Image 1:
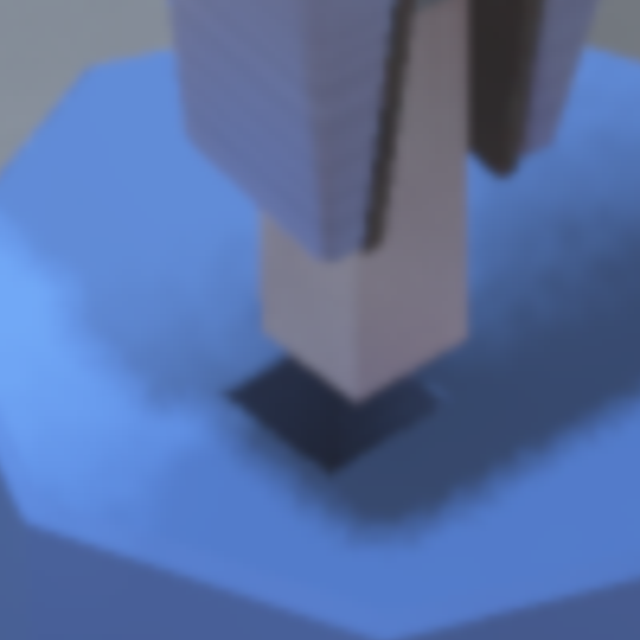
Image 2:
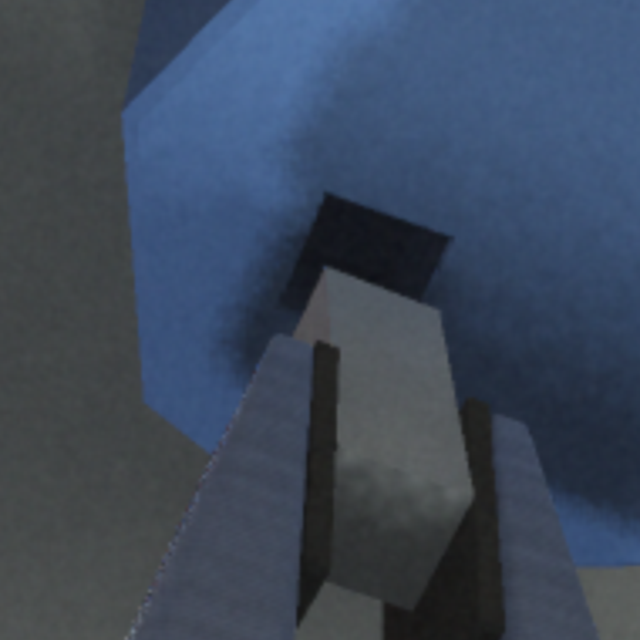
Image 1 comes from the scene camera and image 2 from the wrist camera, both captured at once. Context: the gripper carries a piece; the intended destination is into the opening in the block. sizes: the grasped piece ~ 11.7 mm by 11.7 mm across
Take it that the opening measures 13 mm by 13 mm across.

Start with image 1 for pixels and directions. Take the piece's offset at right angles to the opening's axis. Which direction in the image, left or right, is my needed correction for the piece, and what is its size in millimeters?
Left, 2 mm
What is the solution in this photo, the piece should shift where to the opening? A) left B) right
A
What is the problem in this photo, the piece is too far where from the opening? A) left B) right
B
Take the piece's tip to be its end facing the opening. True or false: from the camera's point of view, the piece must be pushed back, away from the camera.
True
